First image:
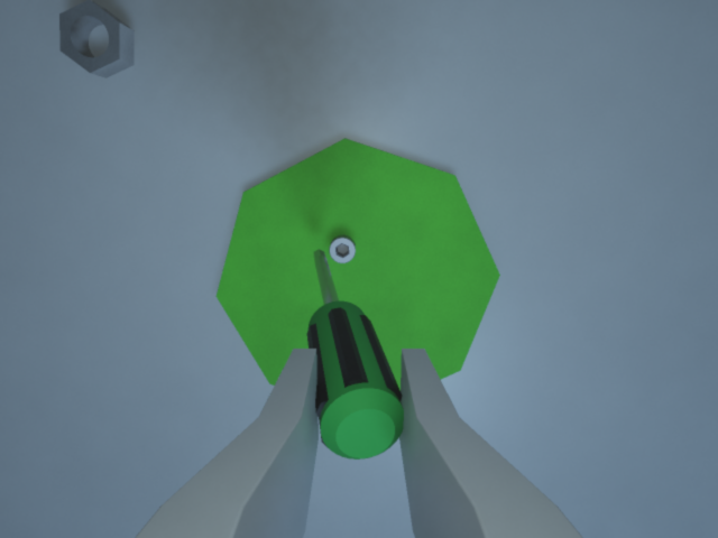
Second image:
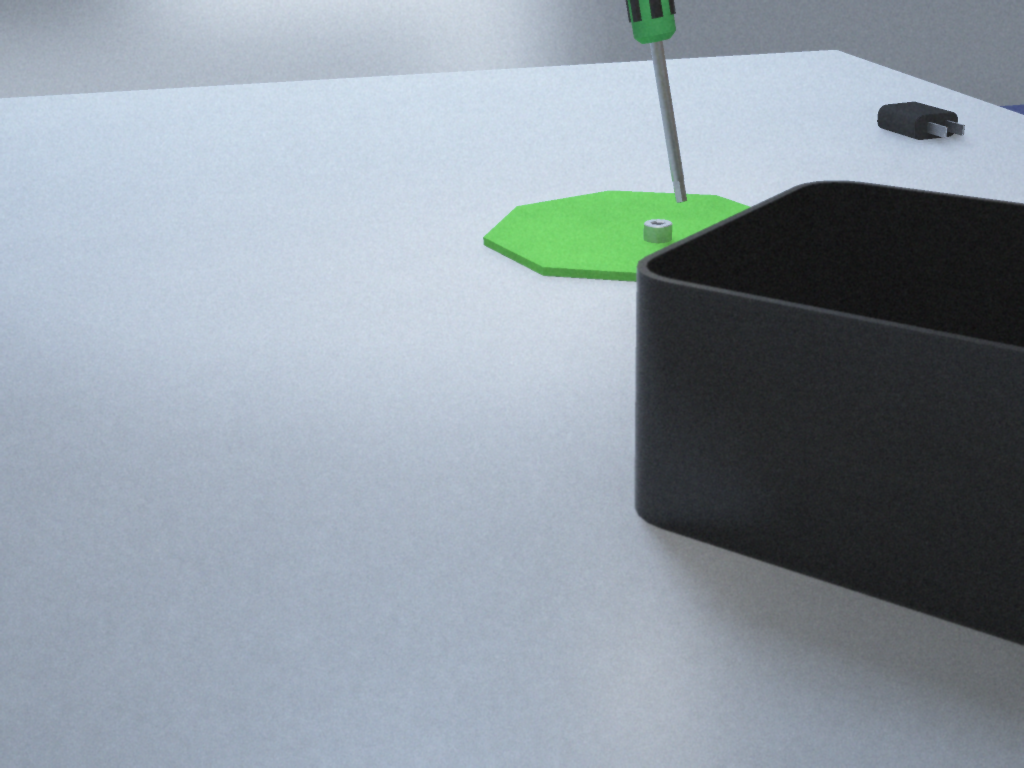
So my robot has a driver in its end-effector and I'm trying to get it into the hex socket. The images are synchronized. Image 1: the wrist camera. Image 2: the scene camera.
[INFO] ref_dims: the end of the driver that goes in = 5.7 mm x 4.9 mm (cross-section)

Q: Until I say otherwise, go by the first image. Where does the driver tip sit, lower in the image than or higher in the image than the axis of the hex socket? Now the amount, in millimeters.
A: higher, 0.2 mm
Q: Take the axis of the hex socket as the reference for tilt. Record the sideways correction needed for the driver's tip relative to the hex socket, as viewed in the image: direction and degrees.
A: Right, 9.3°
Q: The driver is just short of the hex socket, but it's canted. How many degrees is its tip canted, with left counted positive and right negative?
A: +9.3°
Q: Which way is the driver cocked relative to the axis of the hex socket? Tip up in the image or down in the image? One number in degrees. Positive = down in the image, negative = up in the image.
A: -6.0
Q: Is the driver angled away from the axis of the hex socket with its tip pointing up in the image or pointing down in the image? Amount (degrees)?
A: up, 6.0 degrees
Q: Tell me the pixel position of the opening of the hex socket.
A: (342,250)
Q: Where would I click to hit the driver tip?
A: (318,254)
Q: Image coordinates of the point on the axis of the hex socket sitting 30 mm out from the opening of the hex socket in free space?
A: (339,264)
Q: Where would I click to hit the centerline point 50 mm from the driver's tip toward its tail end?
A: (329,296)
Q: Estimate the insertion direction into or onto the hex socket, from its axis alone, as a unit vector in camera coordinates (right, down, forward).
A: [0.00, -0.24, 0.97]
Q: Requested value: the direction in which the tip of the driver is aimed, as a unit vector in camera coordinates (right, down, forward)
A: [-0.16, -0.34, 0.93]
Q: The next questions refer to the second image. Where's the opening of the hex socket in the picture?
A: (658,222)
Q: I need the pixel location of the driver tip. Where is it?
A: (681,201)
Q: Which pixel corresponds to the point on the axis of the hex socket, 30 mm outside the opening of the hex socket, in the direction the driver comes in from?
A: (659,158)
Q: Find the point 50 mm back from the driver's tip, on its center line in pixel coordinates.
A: (664,92)
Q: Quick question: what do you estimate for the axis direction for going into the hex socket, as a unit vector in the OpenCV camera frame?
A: [0.03, 0.92, 0.38]
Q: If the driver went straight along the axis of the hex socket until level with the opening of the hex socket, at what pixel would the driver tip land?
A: (681,222)
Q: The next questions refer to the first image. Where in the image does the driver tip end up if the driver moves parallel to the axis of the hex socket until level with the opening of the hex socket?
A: (320,250)
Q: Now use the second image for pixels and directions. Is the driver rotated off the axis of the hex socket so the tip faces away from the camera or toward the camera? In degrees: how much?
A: toward, 4.7 degrees
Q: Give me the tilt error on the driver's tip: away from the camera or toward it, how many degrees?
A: Toward the camera, 4.7°
